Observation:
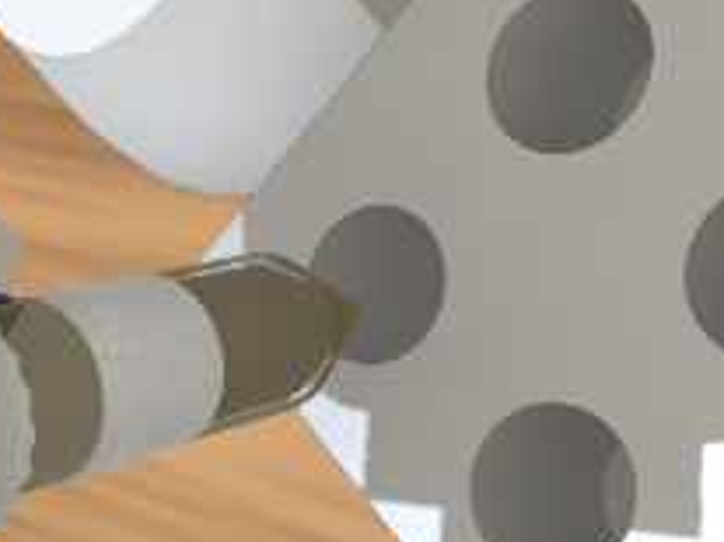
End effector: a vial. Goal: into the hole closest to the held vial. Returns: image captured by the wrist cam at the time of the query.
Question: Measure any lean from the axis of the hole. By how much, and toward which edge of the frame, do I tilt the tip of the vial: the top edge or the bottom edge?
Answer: 13° toward the bottom edge

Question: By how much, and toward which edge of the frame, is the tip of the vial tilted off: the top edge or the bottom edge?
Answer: 13° toward the top edge

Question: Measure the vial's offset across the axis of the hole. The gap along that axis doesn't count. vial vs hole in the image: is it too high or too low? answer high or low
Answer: low

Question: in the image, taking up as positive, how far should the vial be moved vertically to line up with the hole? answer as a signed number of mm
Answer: +3 mm

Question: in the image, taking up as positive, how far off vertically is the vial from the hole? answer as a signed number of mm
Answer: -3 mm

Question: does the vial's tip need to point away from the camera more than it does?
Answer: no

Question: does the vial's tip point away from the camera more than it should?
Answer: yes

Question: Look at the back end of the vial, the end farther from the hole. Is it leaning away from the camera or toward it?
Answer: Toward it

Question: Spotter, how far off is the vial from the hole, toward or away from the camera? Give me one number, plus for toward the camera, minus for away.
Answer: -2 mm

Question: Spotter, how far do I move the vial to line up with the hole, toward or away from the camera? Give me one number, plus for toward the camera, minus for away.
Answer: +2 mm
